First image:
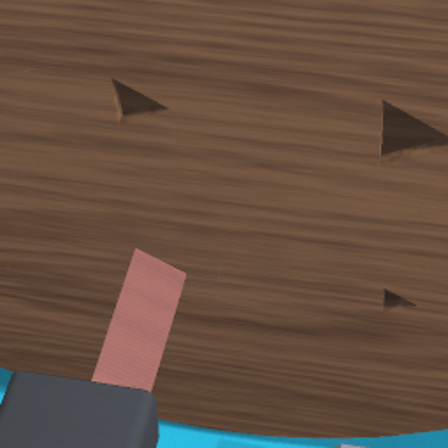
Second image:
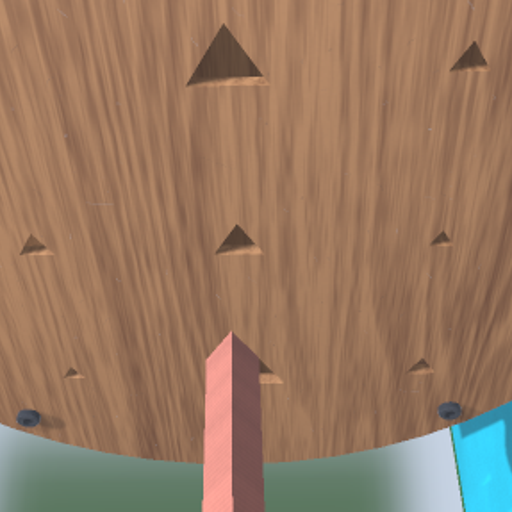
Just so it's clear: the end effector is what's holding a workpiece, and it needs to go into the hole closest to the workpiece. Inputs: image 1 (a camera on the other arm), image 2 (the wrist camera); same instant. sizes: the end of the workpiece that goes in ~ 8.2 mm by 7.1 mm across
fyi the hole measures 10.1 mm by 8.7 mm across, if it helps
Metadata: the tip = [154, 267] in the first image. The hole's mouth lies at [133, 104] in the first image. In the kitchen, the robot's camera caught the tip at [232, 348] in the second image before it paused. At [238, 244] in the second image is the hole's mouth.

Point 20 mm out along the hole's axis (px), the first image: [99, 198]
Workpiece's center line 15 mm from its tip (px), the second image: [232, 444]
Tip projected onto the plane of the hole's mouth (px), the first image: [203, 115]
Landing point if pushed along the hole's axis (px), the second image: [238, 204]
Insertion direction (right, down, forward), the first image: [0.20, -0.79, 0.59]
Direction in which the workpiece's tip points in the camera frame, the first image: [0.21, -0.81, 0.55]
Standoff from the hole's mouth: 31.0 mm
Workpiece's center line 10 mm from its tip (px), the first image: [136, 324]
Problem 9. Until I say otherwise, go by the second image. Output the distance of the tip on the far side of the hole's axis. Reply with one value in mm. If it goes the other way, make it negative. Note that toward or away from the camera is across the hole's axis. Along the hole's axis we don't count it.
-11.0
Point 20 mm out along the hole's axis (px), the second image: [234, 331]
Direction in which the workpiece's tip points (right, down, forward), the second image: [-0.05, -0.59, 0.80]
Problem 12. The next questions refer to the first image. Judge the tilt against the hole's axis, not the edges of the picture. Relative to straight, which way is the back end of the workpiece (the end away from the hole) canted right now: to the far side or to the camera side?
Far side
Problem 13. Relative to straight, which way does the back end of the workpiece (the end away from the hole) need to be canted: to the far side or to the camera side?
Camera side
